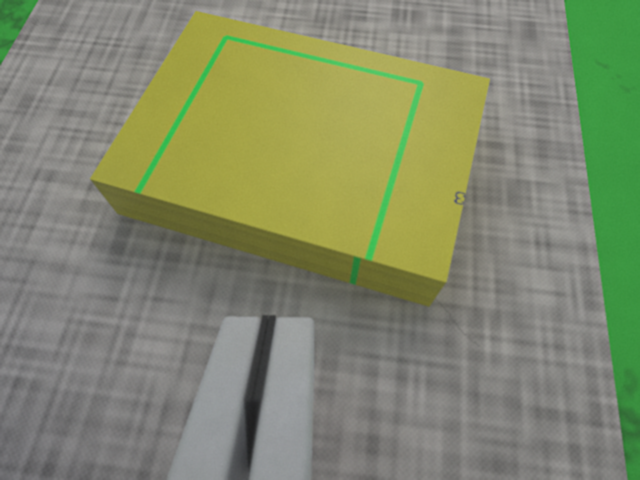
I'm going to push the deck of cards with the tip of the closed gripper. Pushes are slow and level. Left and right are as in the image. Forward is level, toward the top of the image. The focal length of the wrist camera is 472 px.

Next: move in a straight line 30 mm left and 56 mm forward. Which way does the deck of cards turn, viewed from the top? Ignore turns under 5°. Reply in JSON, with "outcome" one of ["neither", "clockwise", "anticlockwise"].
{"outcome": "clockwise"}

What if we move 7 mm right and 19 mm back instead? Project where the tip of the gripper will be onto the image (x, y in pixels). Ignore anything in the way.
(298, 431)

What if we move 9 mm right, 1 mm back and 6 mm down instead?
(309, 357)
